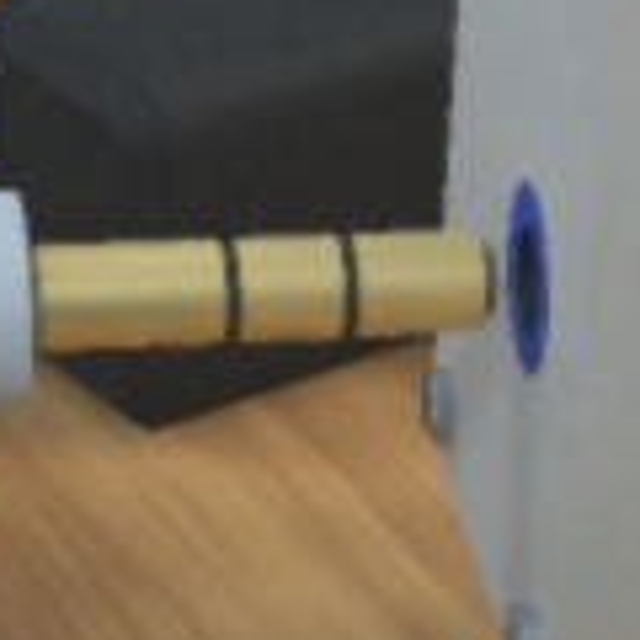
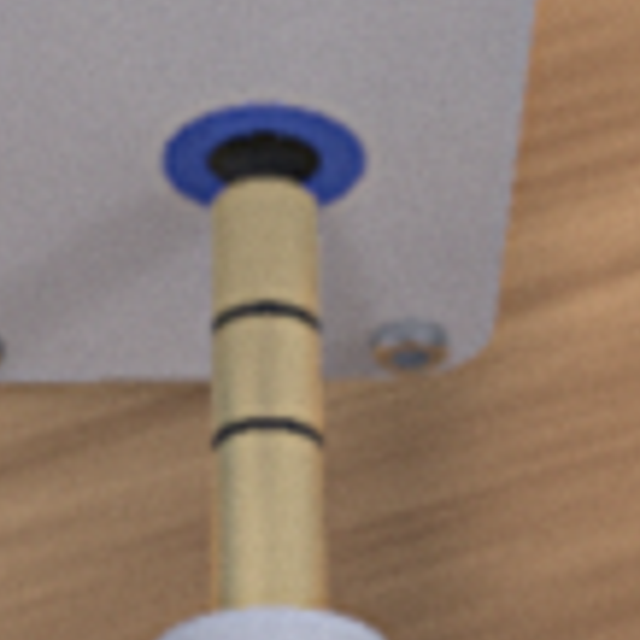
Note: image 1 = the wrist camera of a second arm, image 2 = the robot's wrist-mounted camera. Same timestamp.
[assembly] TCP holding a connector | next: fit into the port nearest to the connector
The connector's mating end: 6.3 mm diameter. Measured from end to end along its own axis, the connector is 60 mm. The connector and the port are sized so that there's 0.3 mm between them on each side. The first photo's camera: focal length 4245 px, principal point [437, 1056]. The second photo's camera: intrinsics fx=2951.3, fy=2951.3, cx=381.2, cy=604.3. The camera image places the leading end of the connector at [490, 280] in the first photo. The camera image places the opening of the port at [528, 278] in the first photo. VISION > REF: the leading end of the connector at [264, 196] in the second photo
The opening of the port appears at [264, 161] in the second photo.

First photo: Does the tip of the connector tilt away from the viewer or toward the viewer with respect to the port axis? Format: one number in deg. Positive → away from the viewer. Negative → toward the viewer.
0
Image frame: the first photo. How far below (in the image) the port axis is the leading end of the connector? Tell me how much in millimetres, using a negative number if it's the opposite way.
0.0
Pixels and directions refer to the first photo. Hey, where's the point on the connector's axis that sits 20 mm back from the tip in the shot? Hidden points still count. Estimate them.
[179, 292]
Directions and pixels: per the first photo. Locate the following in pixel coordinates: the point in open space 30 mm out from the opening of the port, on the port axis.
[59, 297]
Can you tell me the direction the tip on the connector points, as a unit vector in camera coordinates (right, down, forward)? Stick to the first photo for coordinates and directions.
[0.98, -0.07, 0.18]
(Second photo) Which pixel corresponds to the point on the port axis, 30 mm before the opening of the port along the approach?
[269, 616]
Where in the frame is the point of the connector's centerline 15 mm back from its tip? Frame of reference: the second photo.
[267, 418]
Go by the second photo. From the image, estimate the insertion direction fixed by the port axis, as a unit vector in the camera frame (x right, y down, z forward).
[-0.03, -0.91, 0.41]
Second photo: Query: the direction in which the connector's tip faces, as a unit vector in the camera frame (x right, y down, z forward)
[-0.03, -0.91, 0.41]
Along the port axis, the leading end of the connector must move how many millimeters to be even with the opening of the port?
2.5 mm
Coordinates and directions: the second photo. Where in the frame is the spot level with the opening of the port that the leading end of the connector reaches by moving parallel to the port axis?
[264, 161]
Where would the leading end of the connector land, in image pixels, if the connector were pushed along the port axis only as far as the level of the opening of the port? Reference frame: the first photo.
[528, 278]
